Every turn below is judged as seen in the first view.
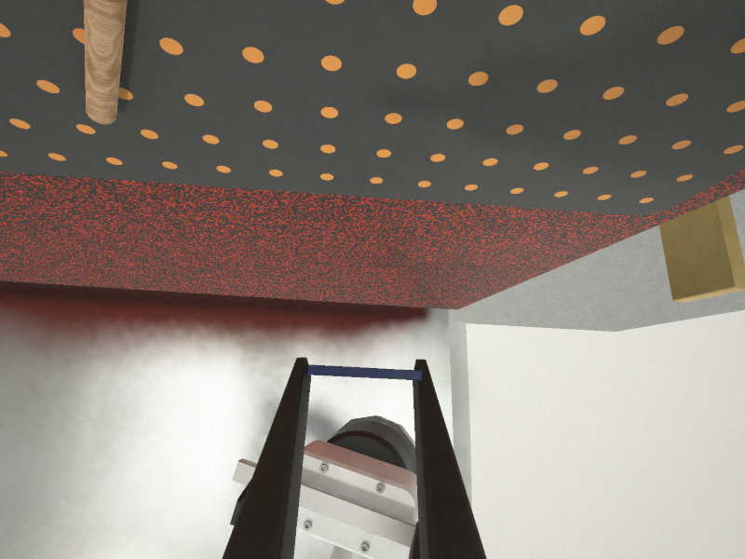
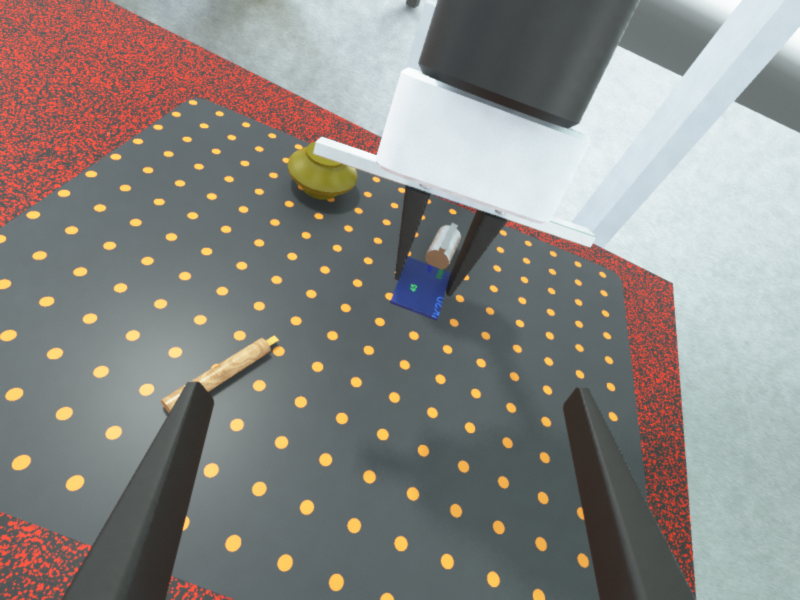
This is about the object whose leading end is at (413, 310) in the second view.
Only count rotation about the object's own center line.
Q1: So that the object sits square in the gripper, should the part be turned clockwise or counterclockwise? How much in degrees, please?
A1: 2.0 degrees counterclockwise
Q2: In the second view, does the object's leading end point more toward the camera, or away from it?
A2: Toward
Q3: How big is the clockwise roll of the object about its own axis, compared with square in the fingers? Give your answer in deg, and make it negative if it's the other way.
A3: 2.0
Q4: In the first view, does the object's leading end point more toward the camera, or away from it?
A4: Away
